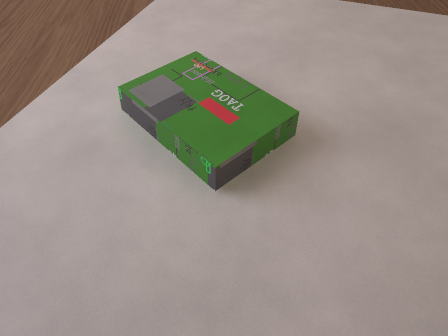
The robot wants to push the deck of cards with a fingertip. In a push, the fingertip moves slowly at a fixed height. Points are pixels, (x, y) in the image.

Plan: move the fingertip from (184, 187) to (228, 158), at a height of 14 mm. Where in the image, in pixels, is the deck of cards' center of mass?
(204, 110)

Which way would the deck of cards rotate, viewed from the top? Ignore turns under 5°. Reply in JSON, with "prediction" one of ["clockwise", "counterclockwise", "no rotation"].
{"prediction": "counterclockwise"}
